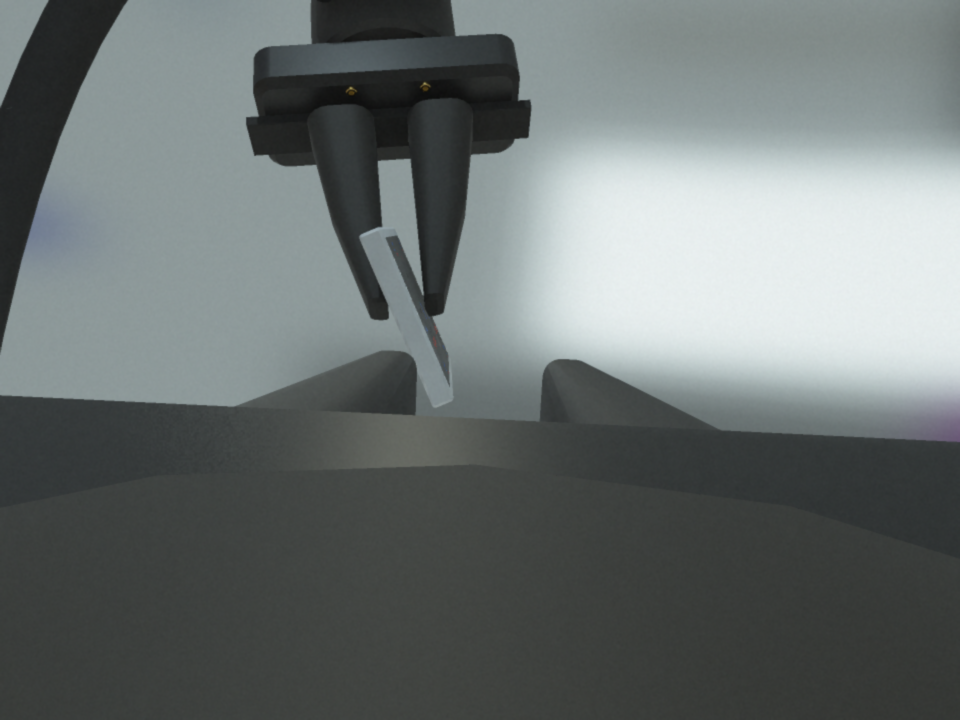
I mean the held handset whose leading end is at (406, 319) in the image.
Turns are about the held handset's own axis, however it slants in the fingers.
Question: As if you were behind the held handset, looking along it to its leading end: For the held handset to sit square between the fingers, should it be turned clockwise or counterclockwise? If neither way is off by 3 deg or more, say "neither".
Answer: Counterclockwise
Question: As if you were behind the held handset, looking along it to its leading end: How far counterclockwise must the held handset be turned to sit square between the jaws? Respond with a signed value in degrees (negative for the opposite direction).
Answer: 19
